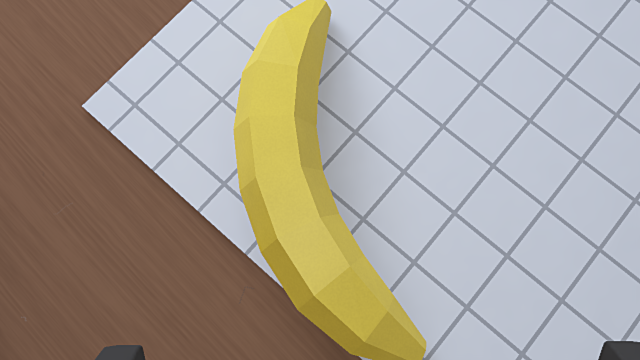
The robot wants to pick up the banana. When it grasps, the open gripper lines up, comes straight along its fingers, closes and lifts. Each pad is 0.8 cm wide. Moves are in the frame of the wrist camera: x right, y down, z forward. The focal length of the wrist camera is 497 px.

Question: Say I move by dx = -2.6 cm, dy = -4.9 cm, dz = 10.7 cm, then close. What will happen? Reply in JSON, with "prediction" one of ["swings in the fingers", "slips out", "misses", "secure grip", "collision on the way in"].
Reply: {"prediction": "secure grip"}

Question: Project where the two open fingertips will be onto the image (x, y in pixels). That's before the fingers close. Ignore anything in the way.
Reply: (173, 143) and (388, 141)

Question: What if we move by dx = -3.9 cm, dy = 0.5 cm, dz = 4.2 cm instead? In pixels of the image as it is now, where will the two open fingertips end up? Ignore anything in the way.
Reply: (57, 320) and (372, 318)

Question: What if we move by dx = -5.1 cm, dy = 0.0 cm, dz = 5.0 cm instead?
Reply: (28, 296) and (327, 293)
